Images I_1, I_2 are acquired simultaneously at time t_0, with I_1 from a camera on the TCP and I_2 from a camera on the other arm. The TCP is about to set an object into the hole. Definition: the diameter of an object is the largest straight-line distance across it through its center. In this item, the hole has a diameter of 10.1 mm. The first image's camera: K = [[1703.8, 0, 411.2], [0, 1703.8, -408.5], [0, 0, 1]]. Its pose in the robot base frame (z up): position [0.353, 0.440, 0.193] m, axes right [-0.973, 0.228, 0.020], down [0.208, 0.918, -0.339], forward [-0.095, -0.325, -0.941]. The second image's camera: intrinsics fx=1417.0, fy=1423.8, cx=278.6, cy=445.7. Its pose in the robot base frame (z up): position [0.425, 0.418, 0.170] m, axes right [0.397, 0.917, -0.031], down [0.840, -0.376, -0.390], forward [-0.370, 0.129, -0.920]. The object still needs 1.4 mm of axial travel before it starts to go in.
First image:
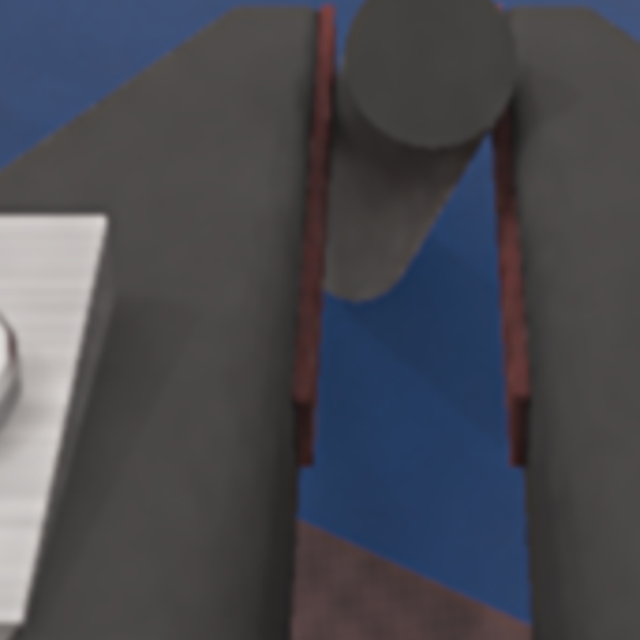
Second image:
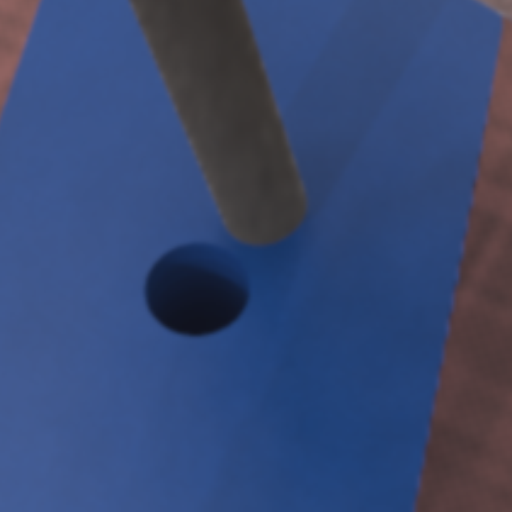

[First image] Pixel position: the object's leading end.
(357, 242)

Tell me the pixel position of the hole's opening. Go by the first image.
(274, 137)

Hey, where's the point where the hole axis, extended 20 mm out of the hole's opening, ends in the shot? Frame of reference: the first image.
(257, 125)

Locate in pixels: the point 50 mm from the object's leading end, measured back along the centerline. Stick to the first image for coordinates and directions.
(418, 89)

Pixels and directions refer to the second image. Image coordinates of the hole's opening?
(197, 288)

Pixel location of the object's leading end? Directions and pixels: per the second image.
(264, 208)

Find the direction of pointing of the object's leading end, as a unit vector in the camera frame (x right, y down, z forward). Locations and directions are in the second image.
[0.20, 0.42, 0.88]

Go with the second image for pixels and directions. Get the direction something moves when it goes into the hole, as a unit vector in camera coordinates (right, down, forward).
[0.03, 0.39, 0.92]

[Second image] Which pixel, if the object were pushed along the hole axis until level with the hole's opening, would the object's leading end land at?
(265, 216)

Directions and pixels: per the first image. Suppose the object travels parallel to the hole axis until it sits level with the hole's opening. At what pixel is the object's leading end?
(357, 241)

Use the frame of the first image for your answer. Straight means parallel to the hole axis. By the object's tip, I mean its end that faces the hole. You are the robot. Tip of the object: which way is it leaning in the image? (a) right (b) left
b

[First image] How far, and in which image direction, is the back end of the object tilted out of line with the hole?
4.1° to the right

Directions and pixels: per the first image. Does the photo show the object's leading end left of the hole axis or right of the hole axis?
Right

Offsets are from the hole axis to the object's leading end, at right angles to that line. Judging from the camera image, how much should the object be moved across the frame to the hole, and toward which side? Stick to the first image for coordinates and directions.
6.6 mm toward the left

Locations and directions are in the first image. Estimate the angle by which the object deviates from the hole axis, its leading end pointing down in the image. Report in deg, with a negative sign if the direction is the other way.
9.5

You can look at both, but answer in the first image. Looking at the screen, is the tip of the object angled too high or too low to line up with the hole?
Too low

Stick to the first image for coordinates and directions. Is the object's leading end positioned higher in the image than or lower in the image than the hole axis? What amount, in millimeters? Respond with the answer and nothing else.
Lower, 7.7 mm

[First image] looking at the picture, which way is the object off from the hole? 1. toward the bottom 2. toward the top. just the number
1
